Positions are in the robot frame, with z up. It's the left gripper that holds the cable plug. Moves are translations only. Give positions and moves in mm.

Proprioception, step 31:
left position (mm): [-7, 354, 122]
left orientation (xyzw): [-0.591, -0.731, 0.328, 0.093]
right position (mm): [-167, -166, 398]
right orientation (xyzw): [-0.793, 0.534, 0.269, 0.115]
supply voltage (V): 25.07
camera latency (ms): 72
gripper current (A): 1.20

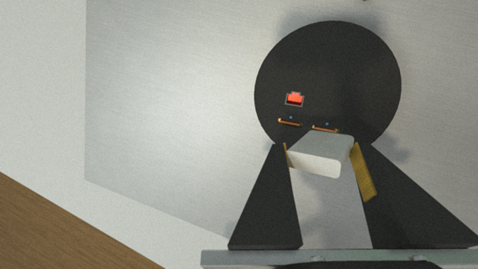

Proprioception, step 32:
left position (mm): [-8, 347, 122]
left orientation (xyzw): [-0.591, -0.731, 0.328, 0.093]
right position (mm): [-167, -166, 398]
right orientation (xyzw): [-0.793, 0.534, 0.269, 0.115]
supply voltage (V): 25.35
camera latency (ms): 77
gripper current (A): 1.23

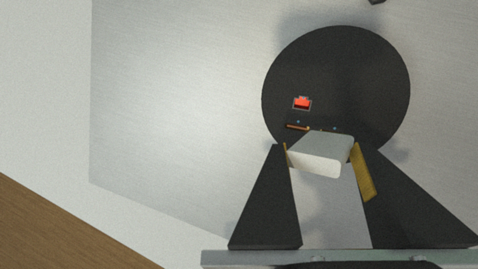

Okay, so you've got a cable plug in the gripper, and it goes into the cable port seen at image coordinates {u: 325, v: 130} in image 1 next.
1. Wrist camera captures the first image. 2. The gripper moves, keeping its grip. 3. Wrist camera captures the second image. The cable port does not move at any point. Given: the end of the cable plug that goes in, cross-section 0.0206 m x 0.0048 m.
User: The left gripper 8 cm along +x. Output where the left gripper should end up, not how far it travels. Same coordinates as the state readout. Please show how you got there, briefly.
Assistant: Now at [-8, 347, 122]
Move by [80, 0, 0]
x: -8 + 80 = 72
y: 347 + 0 = 347
z: 122 + 0 = 122
So: [72, 347, 122]
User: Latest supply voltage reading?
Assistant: 25.35 V
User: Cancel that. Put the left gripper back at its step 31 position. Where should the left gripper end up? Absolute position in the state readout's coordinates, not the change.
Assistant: [-7, 354, 122]
